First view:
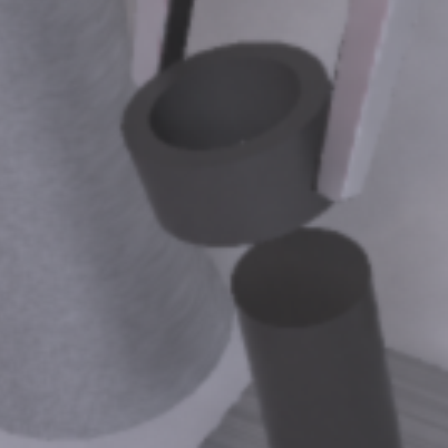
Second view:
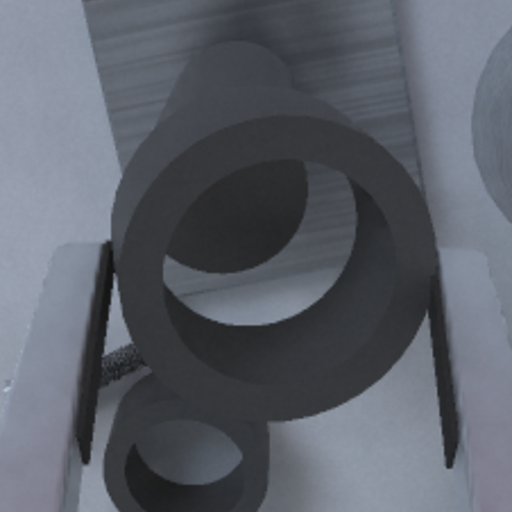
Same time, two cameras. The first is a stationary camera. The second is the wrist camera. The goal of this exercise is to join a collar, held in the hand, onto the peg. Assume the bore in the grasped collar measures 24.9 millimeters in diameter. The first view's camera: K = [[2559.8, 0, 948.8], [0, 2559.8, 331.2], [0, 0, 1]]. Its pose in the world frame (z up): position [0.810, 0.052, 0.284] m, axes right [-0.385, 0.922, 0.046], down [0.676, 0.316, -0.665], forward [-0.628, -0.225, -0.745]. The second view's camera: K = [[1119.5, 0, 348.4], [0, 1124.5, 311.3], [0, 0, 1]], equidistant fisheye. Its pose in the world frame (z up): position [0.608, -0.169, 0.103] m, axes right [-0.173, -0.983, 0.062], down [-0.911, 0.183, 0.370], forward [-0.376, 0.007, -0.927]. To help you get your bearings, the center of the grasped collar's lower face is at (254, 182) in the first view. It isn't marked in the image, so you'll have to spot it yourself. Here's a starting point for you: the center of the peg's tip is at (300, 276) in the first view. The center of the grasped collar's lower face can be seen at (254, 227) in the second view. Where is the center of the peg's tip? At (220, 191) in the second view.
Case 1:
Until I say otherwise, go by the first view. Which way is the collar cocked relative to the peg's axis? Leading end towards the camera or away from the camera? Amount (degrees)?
Towards, 8.6 deg
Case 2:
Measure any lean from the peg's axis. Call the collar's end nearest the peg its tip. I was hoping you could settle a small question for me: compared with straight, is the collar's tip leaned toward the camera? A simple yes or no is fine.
Yes
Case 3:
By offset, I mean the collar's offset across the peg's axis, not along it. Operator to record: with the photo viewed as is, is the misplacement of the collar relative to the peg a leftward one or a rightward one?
Leftward
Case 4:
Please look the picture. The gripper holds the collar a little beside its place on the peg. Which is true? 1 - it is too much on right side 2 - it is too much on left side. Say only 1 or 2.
2
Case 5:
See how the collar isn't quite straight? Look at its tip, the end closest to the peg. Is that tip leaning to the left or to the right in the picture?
Right
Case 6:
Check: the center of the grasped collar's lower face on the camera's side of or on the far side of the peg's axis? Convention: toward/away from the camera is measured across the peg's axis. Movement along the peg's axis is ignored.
Far side
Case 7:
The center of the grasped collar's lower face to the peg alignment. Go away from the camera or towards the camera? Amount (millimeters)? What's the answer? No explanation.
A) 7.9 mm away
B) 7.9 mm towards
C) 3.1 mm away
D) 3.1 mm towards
D
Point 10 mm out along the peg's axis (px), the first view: (292, 236)
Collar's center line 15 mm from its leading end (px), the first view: (228, 111)
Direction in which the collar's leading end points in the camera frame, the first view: [0.11, 0.74, 0.67]
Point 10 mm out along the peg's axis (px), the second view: (216, 212)
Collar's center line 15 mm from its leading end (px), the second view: (278, 270)
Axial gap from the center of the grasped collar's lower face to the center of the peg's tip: 21.0 mm
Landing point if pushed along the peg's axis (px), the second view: (257, 181)
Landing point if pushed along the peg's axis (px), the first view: (273, 268)
